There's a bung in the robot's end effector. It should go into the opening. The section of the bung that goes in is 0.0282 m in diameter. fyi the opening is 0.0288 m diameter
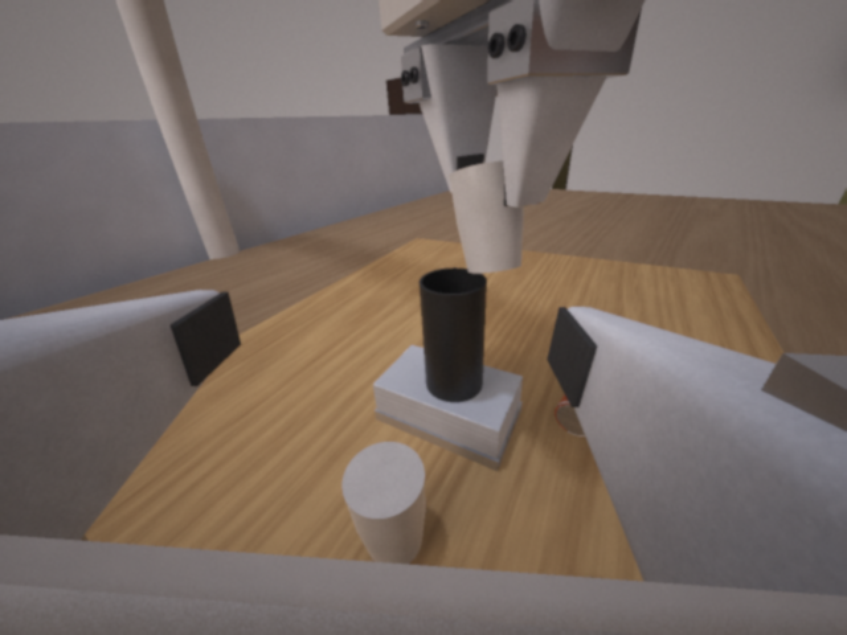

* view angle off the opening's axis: 66 degrees
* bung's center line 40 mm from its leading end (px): [485, 173]
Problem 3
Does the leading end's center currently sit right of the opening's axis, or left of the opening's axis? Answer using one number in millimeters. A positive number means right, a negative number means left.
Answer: 18.6
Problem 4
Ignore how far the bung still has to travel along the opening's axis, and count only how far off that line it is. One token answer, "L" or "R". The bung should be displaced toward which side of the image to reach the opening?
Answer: L
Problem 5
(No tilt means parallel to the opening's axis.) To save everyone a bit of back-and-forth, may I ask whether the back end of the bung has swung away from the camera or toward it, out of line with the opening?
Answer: Away
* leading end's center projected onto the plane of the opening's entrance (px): [493, 280]
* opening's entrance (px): [452, 280]
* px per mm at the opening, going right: 2.2
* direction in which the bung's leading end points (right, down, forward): [0.15, 0.96, 0.22]
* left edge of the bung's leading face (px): [468, 271]
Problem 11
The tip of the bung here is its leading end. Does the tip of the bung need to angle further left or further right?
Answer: Further left
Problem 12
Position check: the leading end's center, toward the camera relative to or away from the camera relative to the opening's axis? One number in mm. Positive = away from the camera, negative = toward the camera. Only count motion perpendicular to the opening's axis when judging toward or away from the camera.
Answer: -0.1
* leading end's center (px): [494, 268]
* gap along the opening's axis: 6.0 mm
